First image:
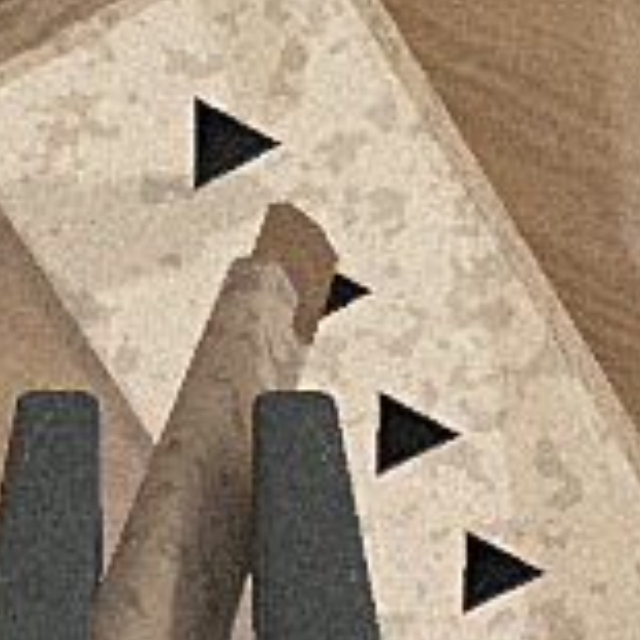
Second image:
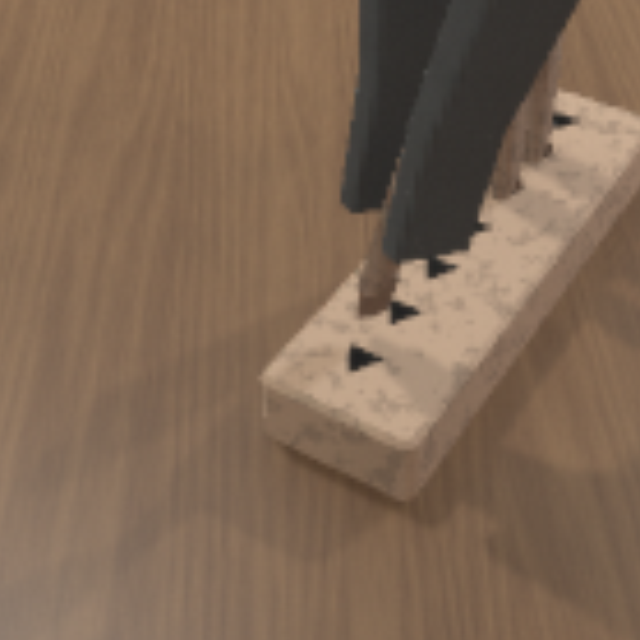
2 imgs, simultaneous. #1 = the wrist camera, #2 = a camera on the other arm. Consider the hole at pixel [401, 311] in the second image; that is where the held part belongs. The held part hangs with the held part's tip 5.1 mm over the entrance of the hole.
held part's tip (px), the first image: (297, 220)
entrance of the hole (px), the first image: (316, 291)
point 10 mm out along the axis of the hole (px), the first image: (321, 361)
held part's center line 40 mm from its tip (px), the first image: (166, 612)
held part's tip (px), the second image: (364, 313)
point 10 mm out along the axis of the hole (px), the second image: (401, 274)
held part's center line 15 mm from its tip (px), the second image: (382, 266)
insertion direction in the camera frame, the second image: [0.02, 0.79, 0.61]
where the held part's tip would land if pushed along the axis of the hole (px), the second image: (364, 332)
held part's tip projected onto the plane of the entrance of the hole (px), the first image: (295, 188)
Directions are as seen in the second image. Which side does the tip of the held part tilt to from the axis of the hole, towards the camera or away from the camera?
away
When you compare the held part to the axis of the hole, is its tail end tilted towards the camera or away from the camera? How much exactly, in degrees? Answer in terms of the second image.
towards, 9°
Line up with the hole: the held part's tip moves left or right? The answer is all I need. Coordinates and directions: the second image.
right
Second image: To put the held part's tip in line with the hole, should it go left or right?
right
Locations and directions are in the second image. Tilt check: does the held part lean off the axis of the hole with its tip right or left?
left
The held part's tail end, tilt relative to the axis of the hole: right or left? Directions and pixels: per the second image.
right
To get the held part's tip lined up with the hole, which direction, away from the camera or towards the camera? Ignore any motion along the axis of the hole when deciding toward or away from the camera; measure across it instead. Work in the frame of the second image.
away
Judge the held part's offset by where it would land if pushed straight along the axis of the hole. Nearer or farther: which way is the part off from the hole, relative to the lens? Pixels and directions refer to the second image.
Nearer
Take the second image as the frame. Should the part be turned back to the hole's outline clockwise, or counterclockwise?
counterclockwise
